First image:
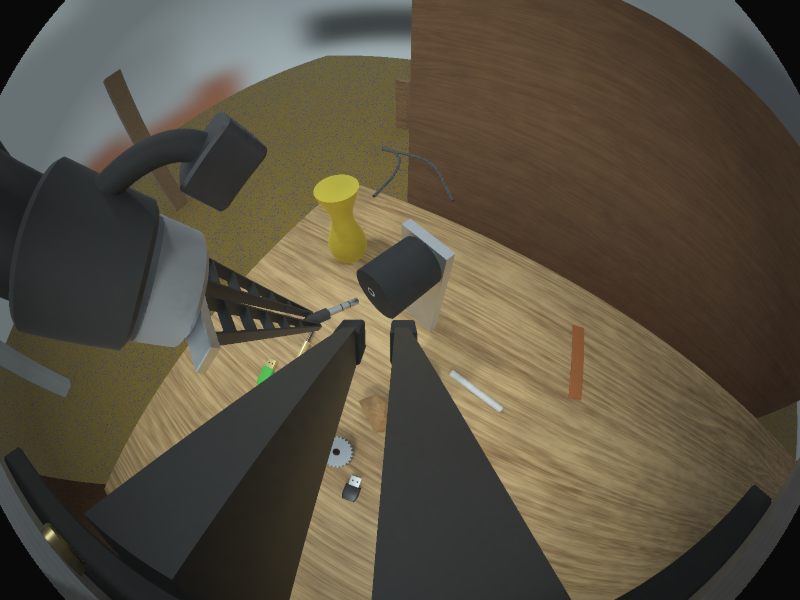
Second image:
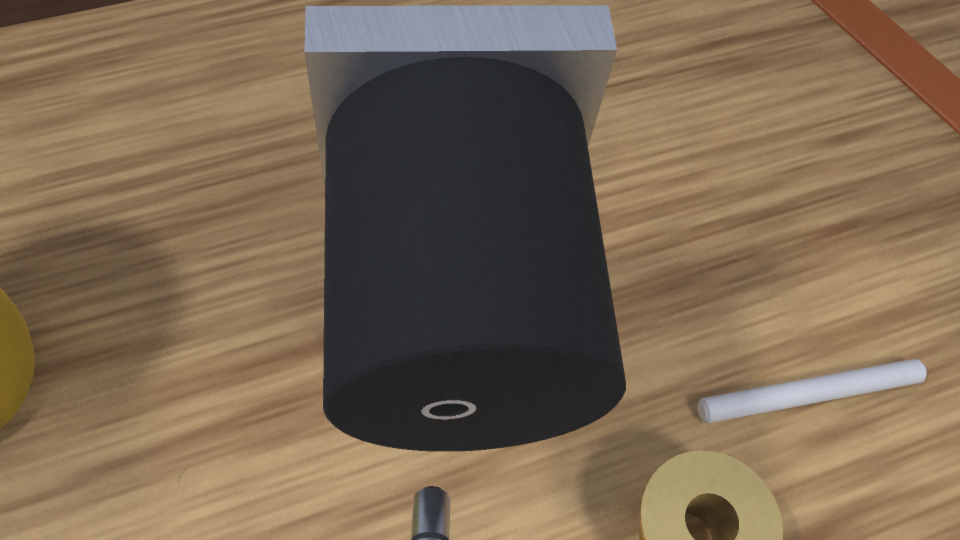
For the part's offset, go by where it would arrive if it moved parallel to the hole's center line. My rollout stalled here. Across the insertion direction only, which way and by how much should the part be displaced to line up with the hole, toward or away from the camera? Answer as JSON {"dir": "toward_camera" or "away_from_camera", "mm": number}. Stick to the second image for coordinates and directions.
{"dir": "toward_camera", "mm": 4.3}
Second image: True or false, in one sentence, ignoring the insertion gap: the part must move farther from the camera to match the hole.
False, it must not move farther from the camera.
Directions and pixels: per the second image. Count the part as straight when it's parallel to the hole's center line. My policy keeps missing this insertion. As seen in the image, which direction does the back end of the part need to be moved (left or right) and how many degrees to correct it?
Right, 4.5 degrees
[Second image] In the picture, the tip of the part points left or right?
right
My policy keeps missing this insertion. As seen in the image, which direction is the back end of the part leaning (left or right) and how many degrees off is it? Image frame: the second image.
Left, 4.5 degrees
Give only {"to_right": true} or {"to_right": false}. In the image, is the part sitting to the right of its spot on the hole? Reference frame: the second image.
{"to_right": false}
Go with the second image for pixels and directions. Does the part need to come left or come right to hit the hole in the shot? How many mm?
Right, 3.7 mm
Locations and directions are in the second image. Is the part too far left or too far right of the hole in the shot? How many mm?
Left, 3.7 mm
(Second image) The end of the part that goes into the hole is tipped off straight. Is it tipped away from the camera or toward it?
away
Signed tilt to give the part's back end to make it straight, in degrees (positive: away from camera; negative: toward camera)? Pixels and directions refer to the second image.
+16.5°
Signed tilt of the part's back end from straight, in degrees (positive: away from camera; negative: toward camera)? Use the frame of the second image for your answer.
-16.5°
